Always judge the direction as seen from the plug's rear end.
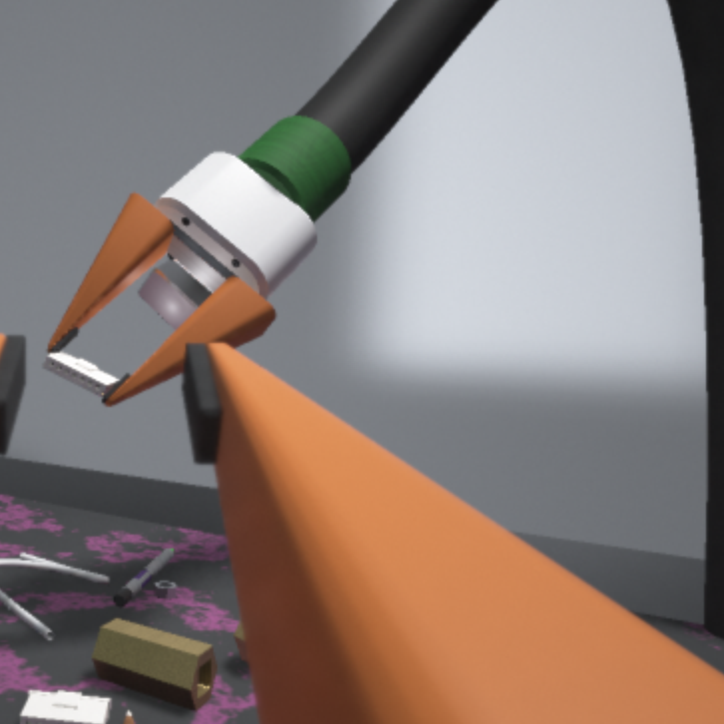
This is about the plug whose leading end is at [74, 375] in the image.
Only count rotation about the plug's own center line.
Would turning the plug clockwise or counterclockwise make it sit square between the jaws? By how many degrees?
counterclockwise, 16 degrees

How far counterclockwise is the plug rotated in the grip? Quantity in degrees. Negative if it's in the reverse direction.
-16

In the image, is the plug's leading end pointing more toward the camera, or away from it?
toward
